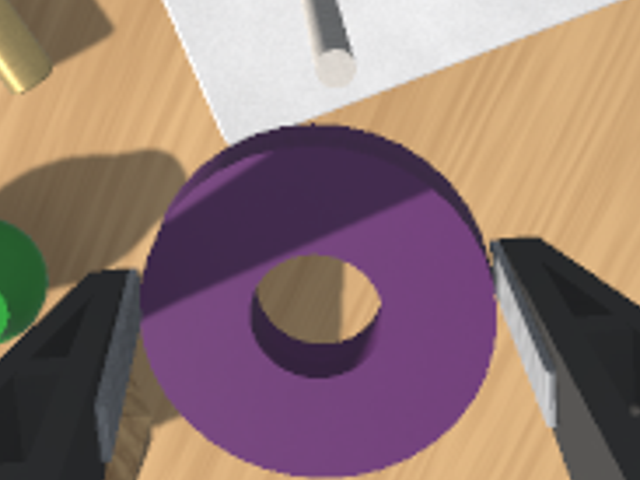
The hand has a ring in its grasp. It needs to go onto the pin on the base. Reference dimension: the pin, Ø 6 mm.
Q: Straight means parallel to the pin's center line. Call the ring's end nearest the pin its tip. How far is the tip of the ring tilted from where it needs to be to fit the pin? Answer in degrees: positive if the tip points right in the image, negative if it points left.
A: +6°
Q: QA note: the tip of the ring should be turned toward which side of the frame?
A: Left
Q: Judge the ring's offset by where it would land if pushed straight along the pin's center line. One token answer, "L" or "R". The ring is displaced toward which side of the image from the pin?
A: L
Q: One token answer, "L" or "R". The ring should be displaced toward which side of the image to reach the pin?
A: R
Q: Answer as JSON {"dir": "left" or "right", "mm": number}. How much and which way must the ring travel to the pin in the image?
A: {"dir": "right", "mm": 7.4}
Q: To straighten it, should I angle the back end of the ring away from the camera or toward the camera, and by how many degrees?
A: Away from the camera, 4 degrees
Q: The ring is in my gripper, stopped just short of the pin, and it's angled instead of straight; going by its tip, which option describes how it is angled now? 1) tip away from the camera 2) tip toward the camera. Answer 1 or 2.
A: 1
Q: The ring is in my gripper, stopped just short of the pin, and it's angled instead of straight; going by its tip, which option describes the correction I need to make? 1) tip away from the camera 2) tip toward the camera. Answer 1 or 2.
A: 2
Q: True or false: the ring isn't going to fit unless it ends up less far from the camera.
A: True
